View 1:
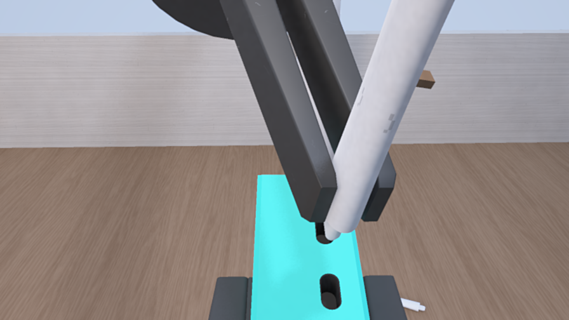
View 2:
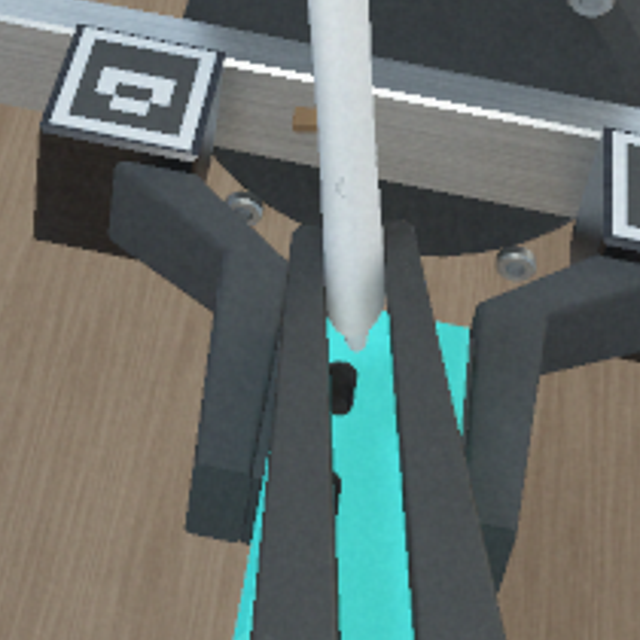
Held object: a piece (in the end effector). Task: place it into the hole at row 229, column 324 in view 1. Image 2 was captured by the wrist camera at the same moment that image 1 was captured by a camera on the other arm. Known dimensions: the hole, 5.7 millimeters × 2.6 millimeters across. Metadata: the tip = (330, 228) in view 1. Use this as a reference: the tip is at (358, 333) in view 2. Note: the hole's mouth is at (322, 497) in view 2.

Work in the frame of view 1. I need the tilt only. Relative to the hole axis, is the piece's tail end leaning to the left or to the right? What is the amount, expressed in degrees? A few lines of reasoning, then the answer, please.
Tip at (330, 228)
20 mm back along its center line: (378, 108)
If it were straight, that would be at (343, 104)
The difference has a component of 35.5 px to the right
At about 9.65 px/mm, that's 35.5 / 9.65 = 3.7 mm
Its tail end leans asin(3.7 / 20) = 11° that way, so its tip points to the left
Answer: right, 11 degrees
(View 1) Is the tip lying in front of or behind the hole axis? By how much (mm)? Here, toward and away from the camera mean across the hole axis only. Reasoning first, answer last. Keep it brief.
View 1: tip at (330, 228), hole at (324, 229)
View 2: tip at (358, 333), hole at (322, 497)
Let g be the gap along the axis, d the offset away from view 1's camera, and s the offset to the right in view 1
s ≈ 0.8 mm
In view 1 it looks 0.2 mm out along the axis: 0.64 g + 0.77 d - 0.01 s = 0.2
In view 2 it looks 13.5 mm out along the axis: 0.58 g - 0.81 d + 0.09 s = 13.5
Solving: g = 10.9 mm, d = -8.8 mm
Answer: in front, 8.8 mm
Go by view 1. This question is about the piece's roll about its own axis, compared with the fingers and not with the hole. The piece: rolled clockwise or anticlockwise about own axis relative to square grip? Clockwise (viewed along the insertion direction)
clockwise
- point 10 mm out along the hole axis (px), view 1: (328, 186)
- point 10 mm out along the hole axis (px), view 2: (337, 423)
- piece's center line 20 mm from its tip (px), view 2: (348, 161)
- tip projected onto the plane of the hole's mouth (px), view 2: (341, 413)
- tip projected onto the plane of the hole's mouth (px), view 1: (325, 275)
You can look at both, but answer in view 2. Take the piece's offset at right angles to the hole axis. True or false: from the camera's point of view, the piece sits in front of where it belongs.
False
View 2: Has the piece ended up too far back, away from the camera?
Yes
